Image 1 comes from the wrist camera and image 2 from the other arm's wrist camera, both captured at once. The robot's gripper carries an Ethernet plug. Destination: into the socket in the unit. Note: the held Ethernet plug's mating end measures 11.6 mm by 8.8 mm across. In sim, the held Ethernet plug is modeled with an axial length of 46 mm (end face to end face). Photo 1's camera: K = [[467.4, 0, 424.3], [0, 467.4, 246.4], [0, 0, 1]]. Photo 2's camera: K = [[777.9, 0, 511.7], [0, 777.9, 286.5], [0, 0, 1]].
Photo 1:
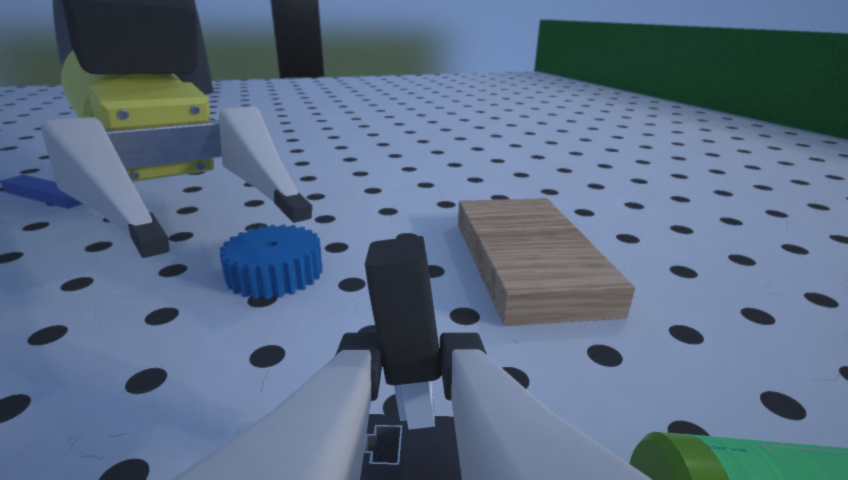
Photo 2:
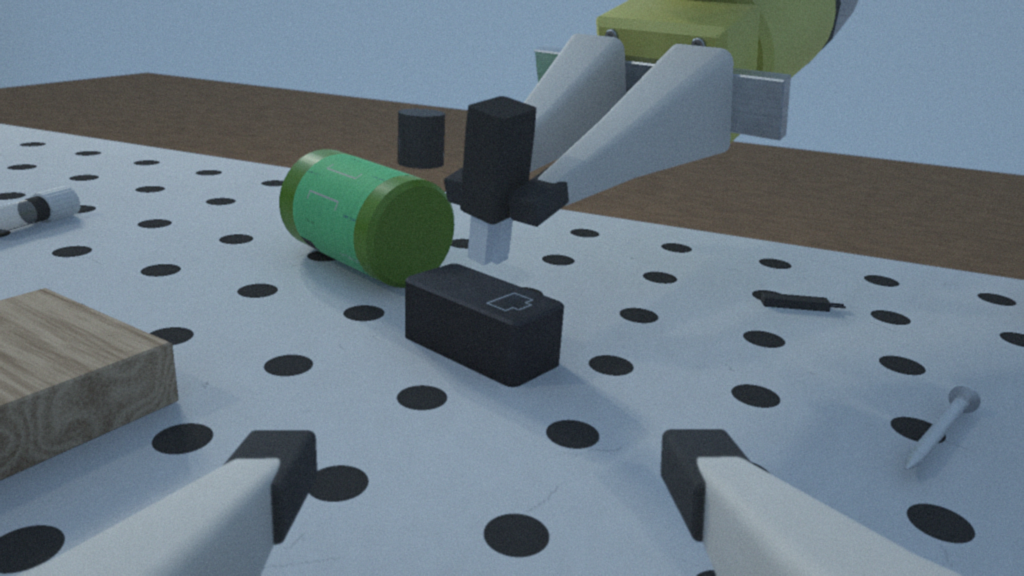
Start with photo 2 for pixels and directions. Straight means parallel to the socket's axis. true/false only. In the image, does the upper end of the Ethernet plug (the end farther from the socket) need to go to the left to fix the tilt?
true
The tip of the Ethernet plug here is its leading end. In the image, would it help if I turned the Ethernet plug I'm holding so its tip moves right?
Yes
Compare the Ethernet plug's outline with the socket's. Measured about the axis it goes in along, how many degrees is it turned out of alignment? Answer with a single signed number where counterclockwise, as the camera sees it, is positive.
+3 degrees
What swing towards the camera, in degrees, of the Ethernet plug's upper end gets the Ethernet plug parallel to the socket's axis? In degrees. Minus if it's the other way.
-10
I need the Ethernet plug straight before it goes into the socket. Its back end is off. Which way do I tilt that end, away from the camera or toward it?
Away from the camera.
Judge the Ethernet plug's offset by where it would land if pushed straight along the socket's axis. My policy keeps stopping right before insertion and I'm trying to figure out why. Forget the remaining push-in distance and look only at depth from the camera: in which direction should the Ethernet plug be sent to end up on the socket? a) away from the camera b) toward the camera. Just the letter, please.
b
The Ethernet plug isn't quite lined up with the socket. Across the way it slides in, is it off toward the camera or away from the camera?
away
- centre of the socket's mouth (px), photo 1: (386,443)
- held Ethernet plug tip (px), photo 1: (421,412)
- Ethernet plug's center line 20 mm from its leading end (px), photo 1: (411,347)
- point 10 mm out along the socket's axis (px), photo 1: (385,417)
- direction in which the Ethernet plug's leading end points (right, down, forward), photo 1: [0.13, 0.93, 0.35]
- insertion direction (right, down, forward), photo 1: [-0.02, 0.89, 0.45]
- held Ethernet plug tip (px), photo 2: (488,255)
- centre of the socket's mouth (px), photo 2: (510,301)
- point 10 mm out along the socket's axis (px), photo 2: (512,270)
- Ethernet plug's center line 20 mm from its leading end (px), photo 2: (494,194)
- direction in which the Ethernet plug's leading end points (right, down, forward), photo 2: [-0.10, 0.85, 0.52]
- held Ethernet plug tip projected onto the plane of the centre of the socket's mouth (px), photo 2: (486,292)
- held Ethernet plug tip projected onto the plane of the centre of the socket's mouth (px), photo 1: (421,444)
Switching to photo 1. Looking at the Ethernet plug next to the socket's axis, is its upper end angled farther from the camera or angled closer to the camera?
farther
